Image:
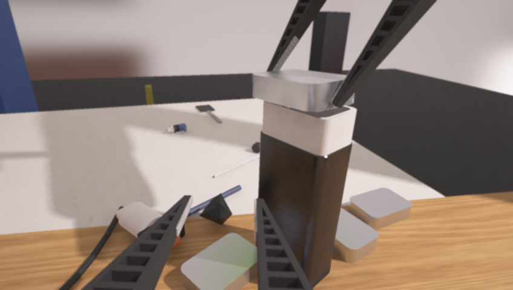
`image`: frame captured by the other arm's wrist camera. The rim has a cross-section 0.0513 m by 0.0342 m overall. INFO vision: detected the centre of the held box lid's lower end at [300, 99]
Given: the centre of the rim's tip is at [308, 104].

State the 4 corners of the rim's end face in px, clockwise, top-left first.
[260, 99], [294, 92], [359, 109], [326, 120]
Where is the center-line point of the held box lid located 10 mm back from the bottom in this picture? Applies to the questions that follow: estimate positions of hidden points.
[301, 82]
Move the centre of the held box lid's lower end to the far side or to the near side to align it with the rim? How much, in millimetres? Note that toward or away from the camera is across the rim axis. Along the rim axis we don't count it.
Hard to tell from this view: probably between 0 mm and 10 mm to the far side. I'd look again from closer, or from another side.
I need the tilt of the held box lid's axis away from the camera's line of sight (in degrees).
78
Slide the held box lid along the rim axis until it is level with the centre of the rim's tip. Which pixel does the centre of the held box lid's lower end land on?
[299, 106]
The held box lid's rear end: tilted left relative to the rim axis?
yes
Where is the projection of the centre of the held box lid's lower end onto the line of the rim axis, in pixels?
[309, 97]
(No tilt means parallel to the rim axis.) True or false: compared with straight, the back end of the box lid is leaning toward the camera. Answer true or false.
false
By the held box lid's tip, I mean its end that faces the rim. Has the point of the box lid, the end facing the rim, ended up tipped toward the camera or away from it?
Toward the camera
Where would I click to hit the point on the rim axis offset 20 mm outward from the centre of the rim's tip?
[311, 71]
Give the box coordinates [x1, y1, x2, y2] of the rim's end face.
[260, 92, 359, 120]
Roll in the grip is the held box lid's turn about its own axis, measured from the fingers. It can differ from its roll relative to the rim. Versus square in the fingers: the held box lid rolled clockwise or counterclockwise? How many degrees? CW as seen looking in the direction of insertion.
2° counterclockwise
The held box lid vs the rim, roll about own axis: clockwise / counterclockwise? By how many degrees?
7° clockwise
